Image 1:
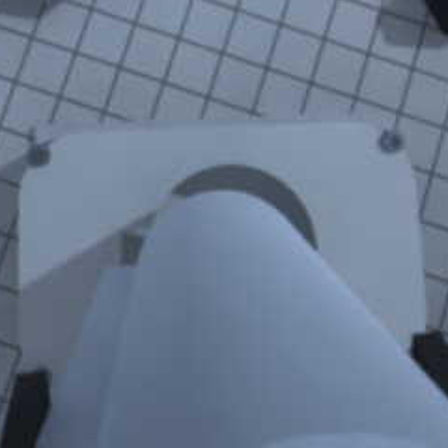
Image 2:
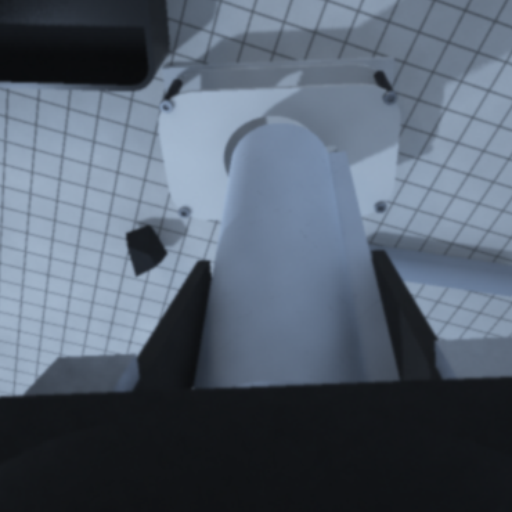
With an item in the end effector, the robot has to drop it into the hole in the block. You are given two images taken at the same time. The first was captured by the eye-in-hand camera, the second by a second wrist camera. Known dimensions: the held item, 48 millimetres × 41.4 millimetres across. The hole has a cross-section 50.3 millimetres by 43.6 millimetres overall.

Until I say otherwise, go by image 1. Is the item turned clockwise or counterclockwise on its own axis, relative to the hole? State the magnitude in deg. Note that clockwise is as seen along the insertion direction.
counterclockwise, 3°
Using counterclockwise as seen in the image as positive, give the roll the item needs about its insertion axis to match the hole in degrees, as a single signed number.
-3
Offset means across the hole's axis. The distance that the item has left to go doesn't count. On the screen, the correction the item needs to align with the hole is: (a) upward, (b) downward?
(a) upward
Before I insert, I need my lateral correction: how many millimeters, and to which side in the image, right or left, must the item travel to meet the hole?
3.4 mm, right
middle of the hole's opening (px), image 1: [232, 251]
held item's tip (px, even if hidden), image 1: [222, 278]
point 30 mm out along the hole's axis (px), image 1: [244, 284]
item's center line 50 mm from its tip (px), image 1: [244, 361]
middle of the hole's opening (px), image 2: [272, 161]
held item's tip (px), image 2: [280, 166]
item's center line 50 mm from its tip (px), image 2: [280, 241]
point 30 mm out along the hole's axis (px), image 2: [271, 199]
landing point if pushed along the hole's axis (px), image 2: [280, 153]
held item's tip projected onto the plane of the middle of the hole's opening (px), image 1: [219, 267]
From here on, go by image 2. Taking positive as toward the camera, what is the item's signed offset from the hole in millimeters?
+3.7 mm
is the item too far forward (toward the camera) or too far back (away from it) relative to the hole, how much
too far forward, 3.7 mm
